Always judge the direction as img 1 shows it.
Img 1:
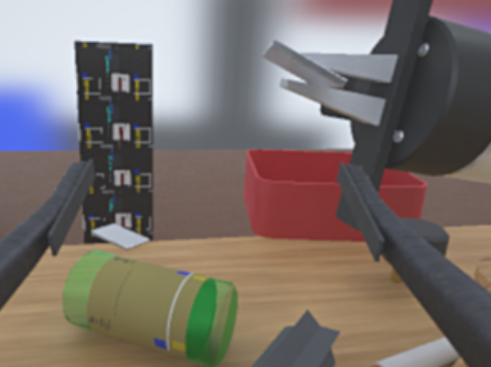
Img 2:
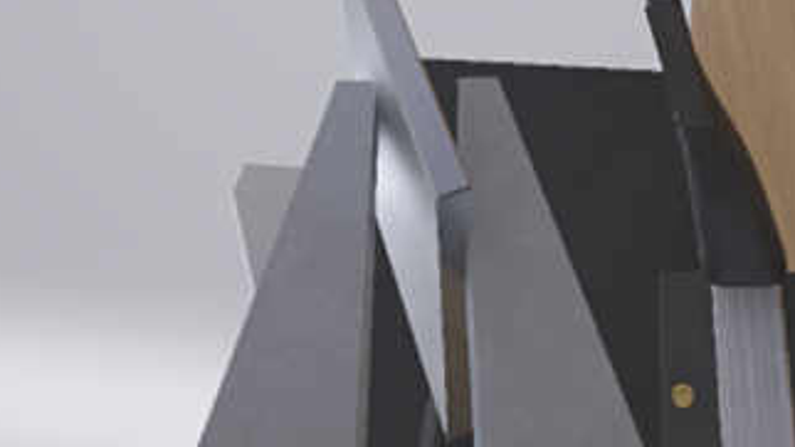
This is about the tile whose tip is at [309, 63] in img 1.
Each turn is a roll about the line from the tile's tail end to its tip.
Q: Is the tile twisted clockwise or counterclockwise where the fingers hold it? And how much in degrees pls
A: Clockwise, 18°
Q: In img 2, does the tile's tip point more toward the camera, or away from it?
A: Away
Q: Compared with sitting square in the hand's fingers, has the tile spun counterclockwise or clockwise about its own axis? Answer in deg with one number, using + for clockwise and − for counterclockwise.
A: 18
